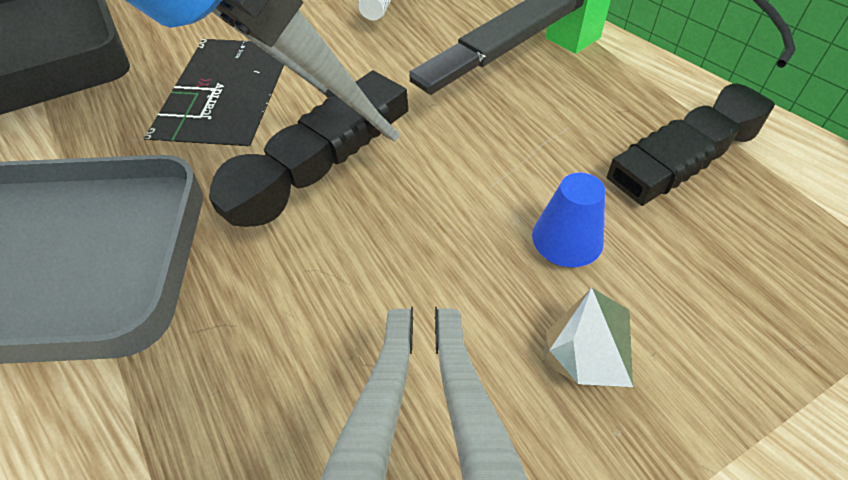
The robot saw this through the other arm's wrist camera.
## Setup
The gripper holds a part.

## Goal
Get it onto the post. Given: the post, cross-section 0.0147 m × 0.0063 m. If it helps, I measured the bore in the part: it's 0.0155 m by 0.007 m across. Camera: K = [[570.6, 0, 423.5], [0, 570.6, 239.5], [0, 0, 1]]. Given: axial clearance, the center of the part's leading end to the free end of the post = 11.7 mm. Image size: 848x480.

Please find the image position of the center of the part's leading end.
(390,90)

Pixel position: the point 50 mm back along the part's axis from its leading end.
(305,151)

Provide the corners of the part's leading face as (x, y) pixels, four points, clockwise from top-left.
(372,68), (407,88), (409,111), (375,92)

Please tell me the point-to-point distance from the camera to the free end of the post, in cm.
26.5 cm

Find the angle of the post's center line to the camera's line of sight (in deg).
58°

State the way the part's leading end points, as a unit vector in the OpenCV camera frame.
[0.67, -0.61, 0.43]

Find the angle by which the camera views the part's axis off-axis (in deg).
58°

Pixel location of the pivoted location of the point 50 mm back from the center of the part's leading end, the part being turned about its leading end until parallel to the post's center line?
(298,144)

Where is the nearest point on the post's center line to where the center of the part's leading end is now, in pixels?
(398,96)

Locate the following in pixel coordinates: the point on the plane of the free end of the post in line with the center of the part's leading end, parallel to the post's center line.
(410,78)

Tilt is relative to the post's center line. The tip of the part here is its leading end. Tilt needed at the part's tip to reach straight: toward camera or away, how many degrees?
Toward, 2°

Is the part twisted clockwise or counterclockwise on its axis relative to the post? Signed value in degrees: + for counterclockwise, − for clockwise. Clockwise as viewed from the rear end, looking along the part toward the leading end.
1

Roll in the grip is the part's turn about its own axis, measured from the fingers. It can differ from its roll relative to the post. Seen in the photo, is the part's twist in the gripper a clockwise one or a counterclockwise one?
It's a clockwise twist.

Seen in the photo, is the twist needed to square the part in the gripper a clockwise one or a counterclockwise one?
It's a counterclockwise twist.

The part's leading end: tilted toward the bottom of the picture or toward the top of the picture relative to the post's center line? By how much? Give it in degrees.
Up, 4°

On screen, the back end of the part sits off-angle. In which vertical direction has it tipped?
Down

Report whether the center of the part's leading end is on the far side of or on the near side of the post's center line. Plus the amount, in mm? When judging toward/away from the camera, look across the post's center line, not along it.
Far side, 3.5 mm
